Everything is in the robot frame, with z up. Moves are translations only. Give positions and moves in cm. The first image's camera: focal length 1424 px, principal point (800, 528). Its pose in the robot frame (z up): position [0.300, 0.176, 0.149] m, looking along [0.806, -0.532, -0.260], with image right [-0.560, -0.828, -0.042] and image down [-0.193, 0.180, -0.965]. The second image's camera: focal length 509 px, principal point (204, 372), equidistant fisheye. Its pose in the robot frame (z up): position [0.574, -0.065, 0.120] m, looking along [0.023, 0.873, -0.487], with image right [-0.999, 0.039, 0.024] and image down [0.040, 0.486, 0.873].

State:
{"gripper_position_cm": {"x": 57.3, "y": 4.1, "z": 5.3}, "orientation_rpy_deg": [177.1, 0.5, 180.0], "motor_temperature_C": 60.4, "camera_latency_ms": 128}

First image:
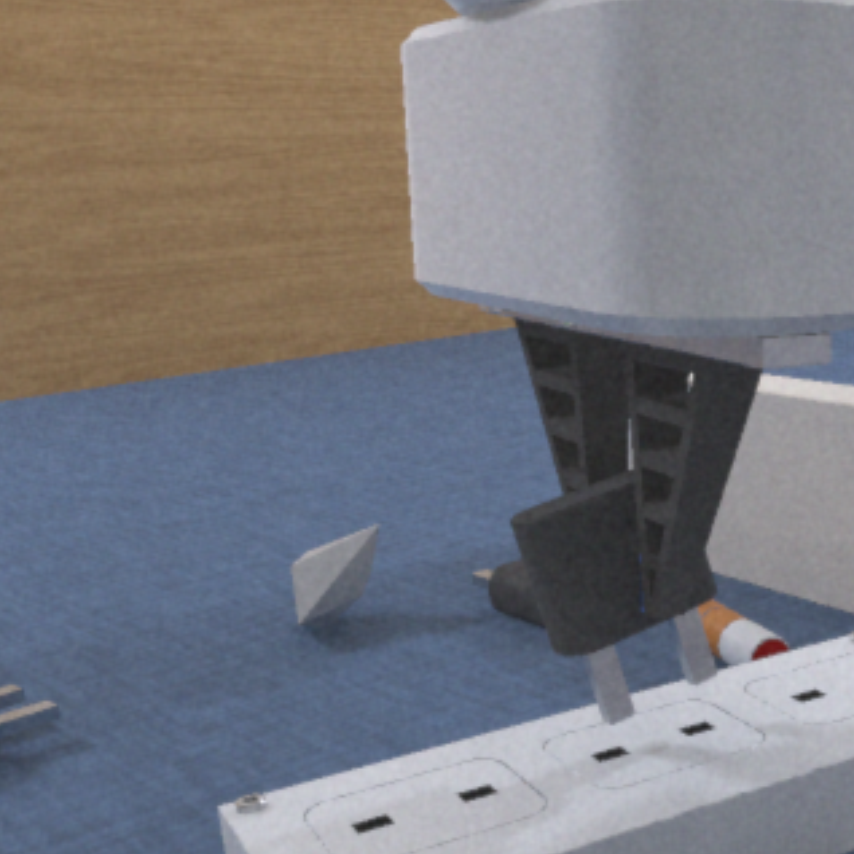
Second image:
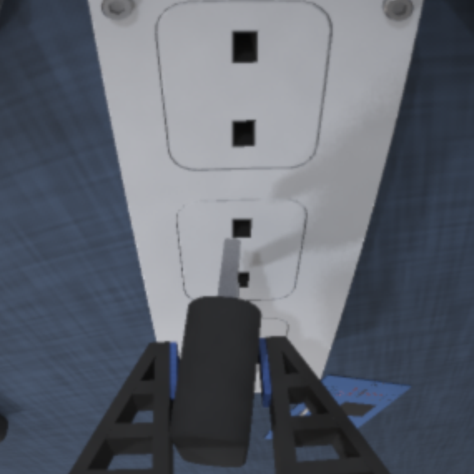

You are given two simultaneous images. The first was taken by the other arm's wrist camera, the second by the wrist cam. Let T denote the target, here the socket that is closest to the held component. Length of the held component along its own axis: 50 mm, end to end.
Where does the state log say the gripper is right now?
{"x": 57.3, "y": 4.1, "z": 5.3}

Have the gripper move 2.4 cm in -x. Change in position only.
{"x": -2.4, "y": 0.0, "z": 0.0}

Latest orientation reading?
[177.1, 0.5, 180.0]
